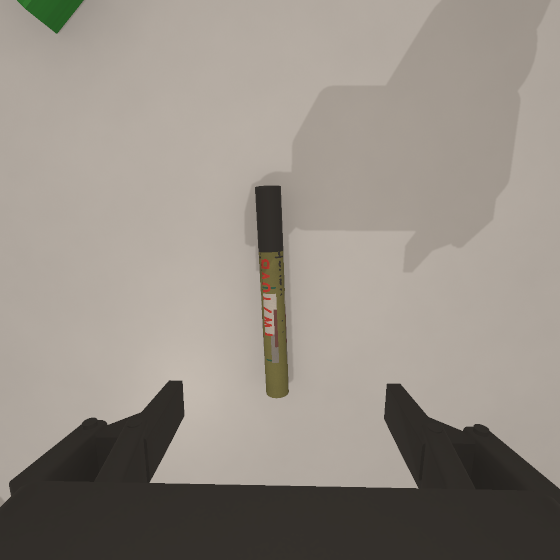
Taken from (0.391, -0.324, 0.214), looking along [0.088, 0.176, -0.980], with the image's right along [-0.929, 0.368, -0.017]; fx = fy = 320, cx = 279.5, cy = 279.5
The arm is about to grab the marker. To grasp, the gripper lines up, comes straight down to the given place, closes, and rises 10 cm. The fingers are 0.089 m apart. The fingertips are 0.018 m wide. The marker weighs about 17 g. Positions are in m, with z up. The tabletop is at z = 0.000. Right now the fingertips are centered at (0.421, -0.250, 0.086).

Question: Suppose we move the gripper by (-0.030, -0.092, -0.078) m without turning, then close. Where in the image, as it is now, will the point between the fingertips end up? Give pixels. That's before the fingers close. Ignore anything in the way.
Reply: (275, 188)

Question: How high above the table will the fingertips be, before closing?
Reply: 0.009 m

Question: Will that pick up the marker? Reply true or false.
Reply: true
